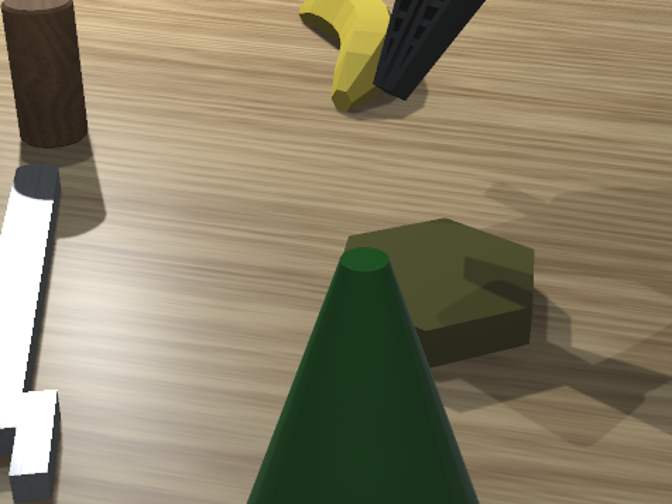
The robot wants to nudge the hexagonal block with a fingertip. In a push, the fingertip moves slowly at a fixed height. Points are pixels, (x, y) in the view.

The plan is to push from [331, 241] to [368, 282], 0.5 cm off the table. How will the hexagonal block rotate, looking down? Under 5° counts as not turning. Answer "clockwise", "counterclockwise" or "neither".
counterclockwise
